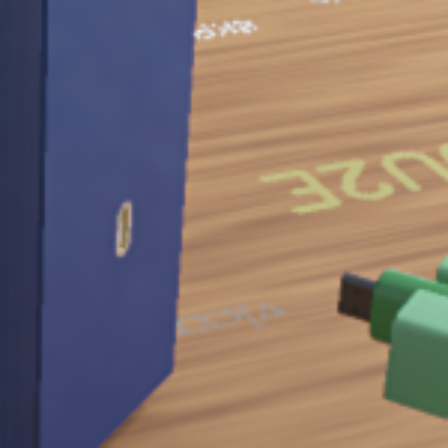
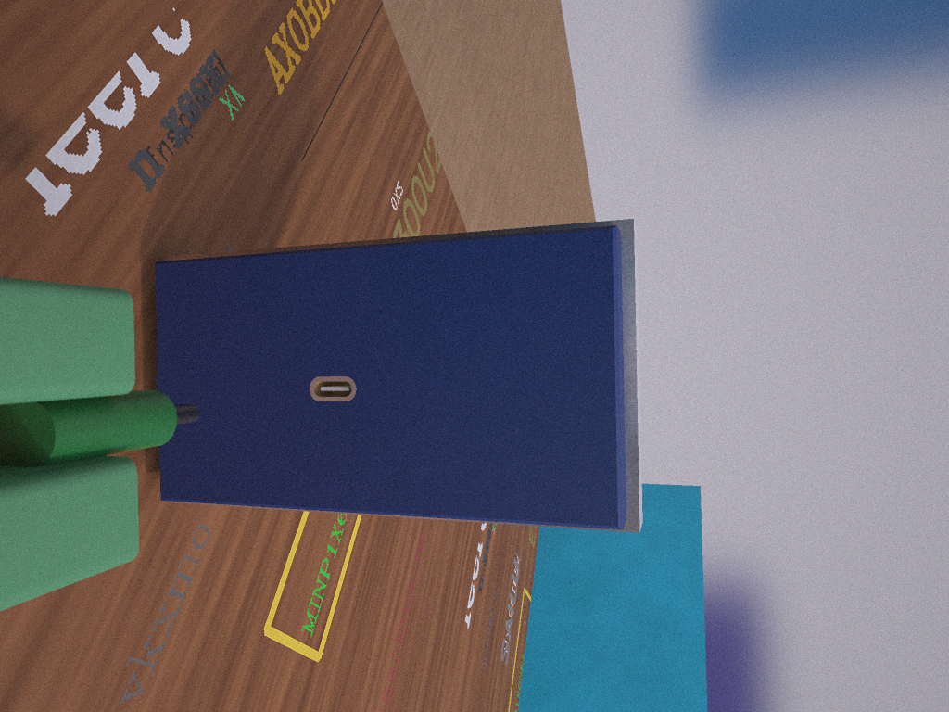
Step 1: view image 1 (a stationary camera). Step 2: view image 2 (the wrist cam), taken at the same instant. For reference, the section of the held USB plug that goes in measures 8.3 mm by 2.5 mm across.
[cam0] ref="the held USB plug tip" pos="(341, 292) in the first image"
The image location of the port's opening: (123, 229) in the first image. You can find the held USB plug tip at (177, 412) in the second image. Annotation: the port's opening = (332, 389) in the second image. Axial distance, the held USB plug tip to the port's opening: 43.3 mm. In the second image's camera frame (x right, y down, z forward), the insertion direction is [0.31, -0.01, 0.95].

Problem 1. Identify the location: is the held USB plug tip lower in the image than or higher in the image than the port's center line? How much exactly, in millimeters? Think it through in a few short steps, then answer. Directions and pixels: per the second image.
Tip at (177, 412), port at (332, 389)
Gap along the axis ≈ 43.3 mm
Pushed straight in, it lands at (333, 393)
Its miss has a component of 4.0 px down in the image
Scale that way ≈ 4.79 px/mm
Offset = 4.0 / 4.79 = 0.8 mm
Final answer: Lower, 0.8 mm

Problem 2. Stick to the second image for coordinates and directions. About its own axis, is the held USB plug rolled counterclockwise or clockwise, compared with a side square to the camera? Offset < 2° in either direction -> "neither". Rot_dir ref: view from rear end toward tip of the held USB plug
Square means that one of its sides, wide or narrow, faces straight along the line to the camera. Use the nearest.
Clockwise
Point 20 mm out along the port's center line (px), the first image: (220, 259)
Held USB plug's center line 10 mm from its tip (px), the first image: (394, 308)
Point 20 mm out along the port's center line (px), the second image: (274, 395)
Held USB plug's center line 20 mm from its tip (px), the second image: (47, 429)
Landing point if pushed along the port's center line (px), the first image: (125, 226)

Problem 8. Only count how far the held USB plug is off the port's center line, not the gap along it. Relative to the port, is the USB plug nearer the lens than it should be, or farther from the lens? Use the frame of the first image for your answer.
Farther

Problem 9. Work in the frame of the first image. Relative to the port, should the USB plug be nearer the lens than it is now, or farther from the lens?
Nearer
